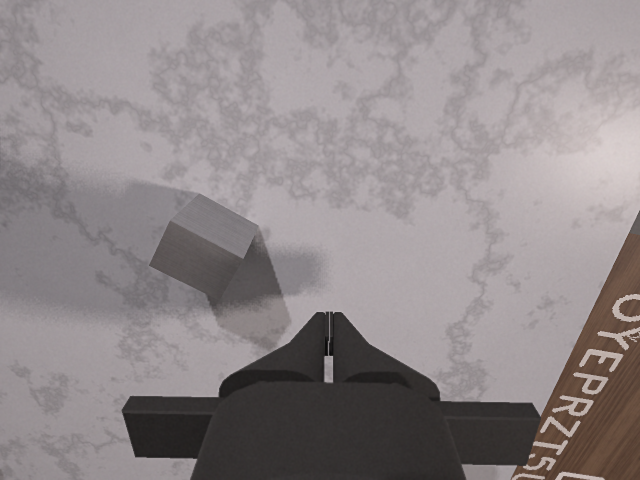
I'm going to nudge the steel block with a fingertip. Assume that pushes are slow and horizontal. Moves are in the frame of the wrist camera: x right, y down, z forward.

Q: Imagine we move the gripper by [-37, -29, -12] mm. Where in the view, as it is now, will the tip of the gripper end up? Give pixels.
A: [231, 250]

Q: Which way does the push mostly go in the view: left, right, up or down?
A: left

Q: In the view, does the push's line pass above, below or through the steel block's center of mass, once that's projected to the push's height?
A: Above it

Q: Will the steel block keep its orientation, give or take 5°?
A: No
